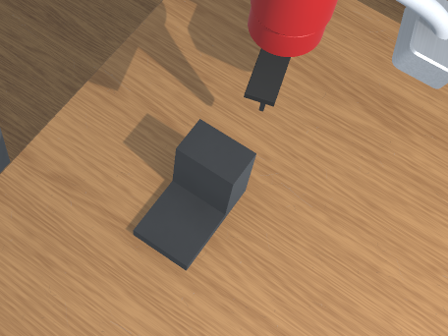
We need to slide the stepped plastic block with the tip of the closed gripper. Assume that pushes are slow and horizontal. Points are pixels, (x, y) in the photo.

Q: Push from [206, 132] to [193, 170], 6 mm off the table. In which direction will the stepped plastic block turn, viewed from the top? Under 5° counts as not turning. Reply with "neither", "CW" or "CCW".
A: CCW
